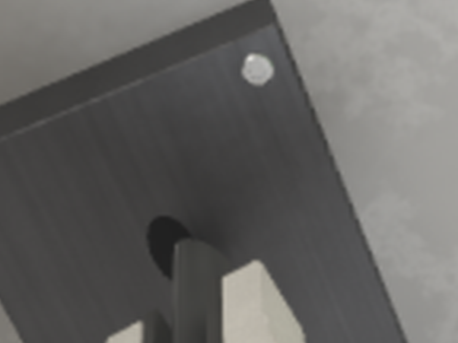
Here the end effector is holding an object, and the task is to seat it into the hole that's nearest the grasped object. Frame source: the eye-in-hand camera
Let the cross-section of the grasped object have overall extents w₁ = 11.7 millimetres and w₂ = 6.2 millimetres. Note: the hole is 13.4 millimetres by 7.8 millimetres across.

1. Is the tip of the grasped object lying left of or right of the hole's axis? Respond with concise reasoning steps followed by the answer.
Tip at (204, 262), hole at (173, 250)
Gap along the axis ≈ 4.1 mm
Pushed straight in, it lands at (204, 253)
Its miss has a component of 31.0 px right
Scale that way ≈ 5.92 px/mm
Offset = 31.0 / 5.92 = 5.2 mm
=> right

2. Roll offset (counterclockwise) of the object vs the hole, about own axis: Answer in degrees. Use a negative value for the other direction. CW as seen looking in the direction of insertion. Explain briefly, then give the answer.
Across its tip, its midline runs from (176, 242) to (232, 281)
Matched to the hole, that would run from (190, 232) to (218, 292)
So it's rolled about 30° counterclockwise
=> 30
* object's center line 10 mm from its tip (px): (205, 284)
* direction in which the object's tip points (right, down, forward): [-0.05, -0.36, 0.93]
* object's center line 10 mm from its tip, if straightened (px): (204, 287)
